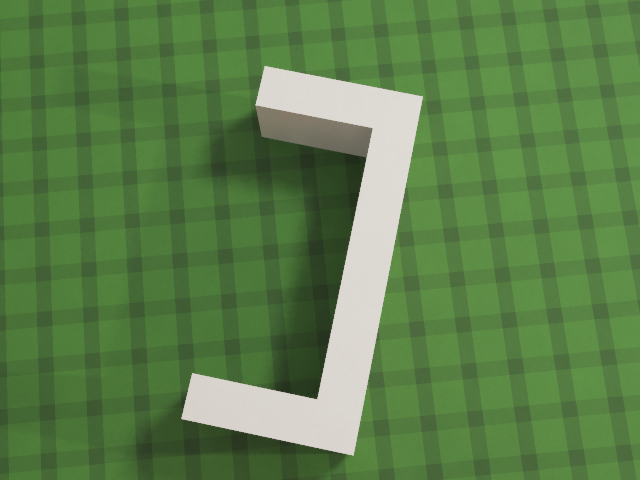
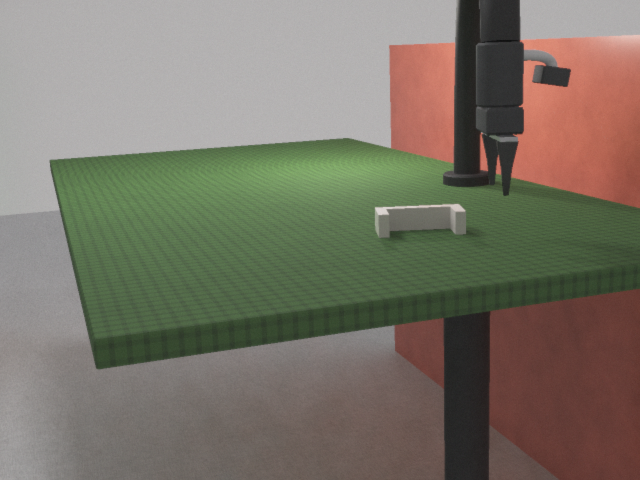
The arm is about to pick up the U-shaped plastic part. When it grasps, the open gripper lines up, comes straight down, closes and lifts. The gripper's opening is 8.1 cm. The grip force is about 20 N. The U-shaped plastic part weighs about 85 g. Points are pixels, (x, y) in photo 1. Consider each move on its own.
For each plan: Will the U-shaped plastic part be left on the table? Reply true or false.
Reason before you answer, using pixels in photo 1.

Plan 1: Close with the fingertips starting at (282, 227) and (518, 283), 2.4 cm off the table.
Way in: clear.
The fingers overlap it by 0.9 cm from their tips.
Width at the pads: 1.4 cm
Once gripped, the pads press on it head-on.
Weight: about 85 g
Center of mass: (333, 266), 1.3 cm horizontally from the middle of where it's gripped
The pads can hold that.
Answer: false

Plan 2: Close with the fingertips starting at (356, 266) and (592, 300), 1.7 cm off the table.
Way in: a finger hits the U-shaped plastic part at (358, 249).
Answer: true

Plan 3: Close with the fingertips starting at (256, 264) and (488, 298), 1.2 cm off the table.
Way in: clear.
The fingers overlap it by 2.0 cm from their tips.
Width at the pads: 1.4 cm
Once gripped, the pads press on it head-on.
Weight: about 85 g
Center of mass: (333, 266), 1.1 cm horizontally from the middle of where it's gripped
The pads can hold that.
Answer: false

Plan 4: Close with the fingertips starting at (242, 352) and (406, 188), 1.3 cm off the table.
Way in: a finger hits the U-shaped plastic part at (409, 164).
Answer: true

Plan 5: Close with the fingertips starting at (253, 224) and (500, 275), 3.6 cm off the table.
Way in: clear.
Between the pads: nothing. They close 0.4 cm short of it.
Answer: true
